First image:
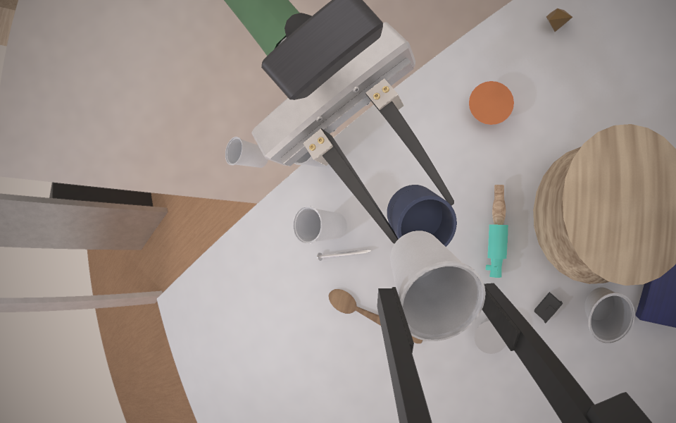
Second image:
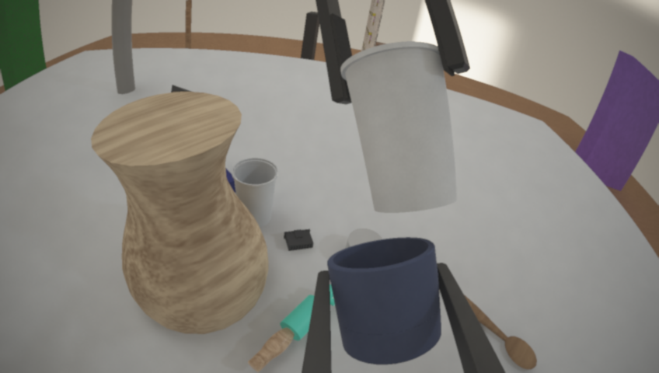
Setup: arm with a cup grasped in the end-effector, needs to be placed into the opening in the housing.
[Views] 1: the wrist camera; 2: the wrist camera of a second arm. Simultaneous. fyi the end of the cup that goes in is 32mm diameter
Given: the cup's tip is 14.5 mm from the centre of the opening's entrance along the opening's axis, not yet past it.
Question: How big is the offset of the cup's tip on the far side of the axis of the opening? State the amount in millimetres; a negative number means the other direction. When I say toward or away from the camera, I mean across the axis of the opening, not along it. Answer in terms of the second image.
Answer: +7

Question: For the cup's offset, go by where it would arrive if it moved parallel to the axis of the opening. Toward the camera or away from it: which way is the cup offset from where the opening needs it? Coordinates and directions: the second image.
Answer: Away

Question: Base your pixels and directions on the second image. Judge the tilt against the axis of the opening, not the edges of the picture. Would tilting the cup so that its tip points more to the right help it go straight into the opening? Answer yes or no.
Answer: yes

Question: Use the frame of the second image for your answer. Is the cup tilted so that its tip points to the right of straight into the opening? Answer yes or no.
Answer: no
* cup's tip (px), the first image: [416, 256]
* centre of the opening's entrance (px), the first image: [428, 226]
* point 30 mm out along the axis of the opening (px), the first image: [444, 244]
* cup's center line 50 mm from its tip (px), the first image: [440, 299]
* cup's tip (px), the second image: [415, 204]
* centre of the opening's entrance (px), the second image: [380, 251]
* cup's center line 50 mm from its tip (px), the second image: [395, 75]
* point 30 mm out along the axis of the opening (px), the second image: [367, 170]
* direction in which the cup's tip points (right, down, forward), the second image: [0.15, 0.99, 0.03]
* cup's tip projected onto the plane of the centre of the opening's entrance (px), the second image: [420, 240]
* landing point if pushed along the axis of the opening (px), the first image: [410, 247]
